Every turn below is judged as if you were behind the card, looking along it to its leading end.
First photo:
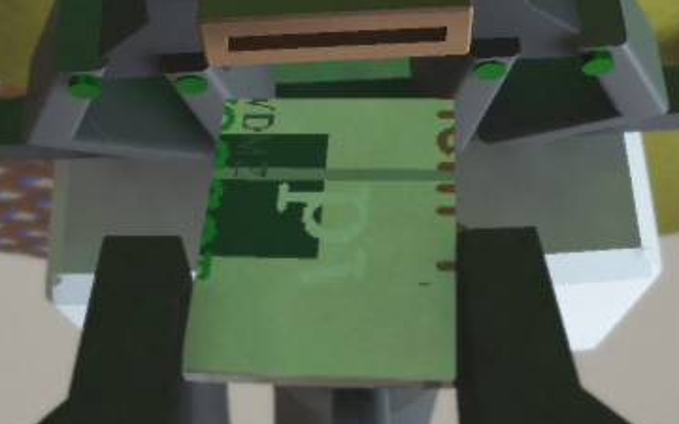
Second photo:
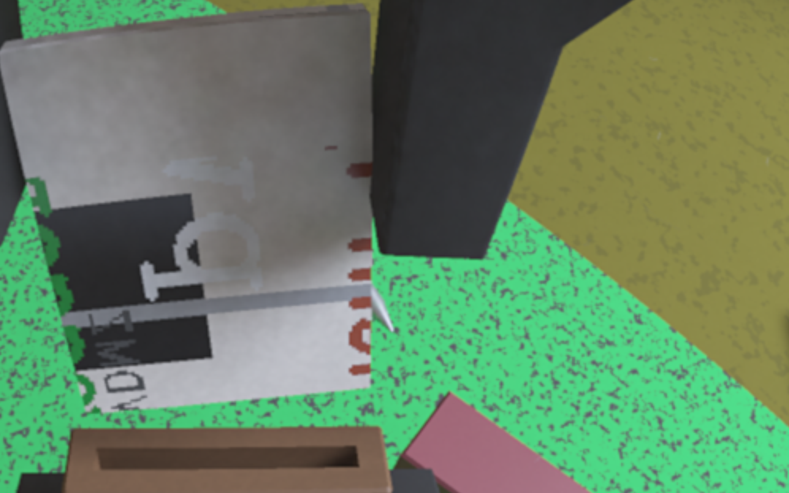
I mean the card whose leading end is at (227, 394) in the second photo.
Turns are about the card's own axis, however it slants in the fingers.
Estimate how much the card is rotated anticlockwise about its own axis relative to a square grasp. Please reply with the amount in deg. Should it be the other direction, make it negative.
4
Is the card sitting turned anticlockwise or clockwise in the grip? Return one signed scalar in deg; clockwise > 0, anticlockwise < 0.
-4
